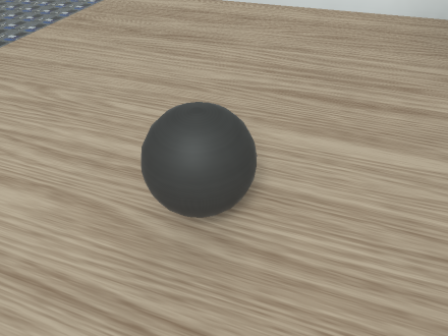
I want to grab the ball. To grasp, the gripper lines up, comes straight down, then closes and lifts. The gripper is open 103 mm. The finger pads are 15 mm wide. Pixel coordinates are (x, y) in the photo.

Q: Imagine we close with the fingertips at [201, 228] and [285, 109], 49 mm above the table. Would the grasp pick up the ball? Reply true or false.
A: false
